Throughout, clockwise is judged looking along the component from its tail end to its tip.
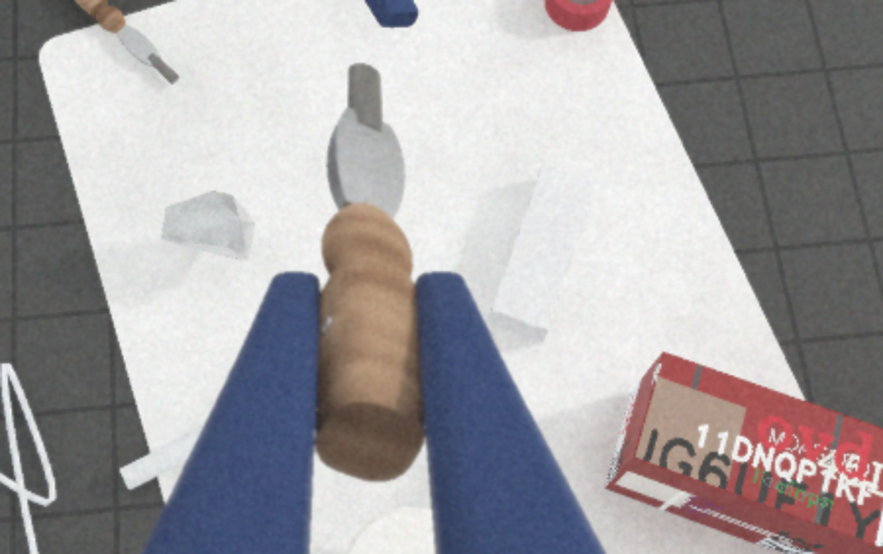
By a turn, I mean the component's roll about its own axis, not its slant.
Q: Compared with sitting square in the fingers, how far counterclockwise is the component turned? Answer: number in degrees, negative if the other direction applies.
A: -25
